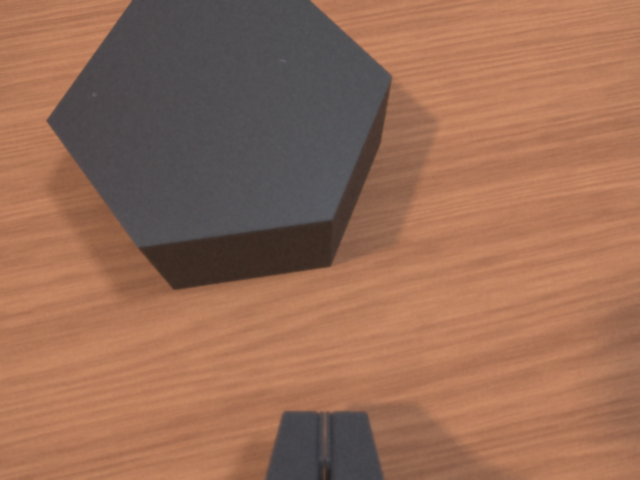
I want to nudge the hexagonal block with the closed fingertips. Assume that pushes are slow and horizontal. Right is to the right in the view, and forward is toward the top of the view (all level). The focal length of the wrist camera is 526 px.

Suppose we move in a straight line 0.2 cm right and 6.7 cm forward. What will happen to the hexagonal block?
It slides, and turns counterclockwise by about 20° (seen from above).
